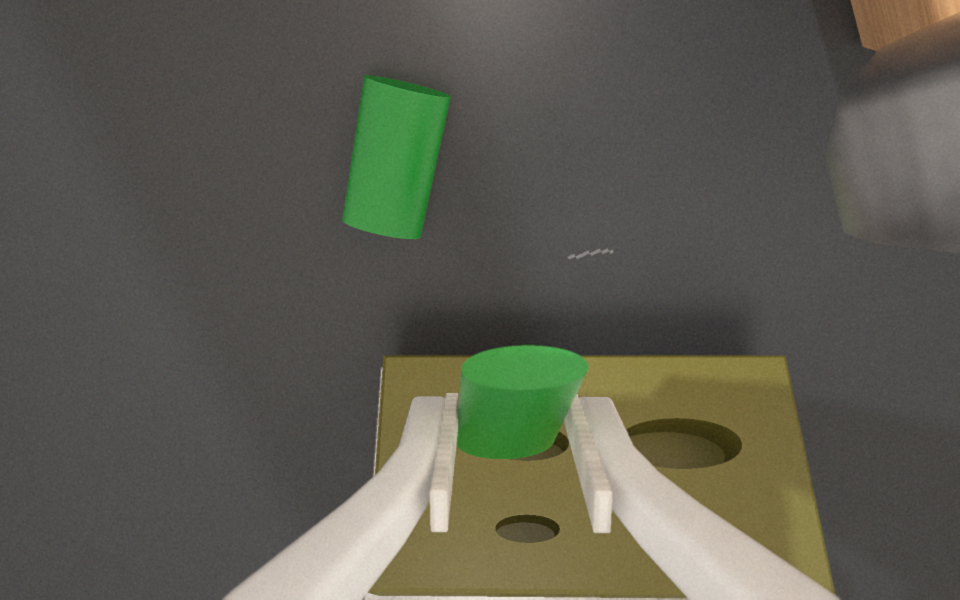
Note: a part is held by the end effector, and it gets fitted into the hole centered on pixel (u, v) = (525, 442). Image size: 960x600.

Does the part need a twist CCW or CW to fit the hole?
It needs a 3° twist CW.
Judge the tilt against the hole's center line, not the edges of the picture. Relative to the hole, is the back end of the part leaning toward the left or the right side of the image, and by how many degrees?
Toward the right side, 4 degrees
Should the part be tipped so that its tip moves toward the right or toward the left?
Its tip should move toward the right.
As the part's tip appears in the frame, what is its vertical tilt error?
Tip tilted down
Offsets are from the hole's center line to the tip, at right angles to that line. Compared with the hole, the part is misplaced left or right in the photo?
Left
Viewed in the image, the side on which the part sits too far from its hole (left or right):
Left
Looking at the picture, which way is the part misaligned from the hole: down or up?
Down
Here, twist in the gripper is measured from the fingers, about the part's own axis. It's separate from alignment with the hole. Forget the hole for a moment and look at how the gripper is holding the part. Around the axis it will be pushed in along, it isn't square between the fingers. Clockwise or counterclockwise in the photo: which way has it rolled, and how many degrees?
counterclockwise, 4 degrees
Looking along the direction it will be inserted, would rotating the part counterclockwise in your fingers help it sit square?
No
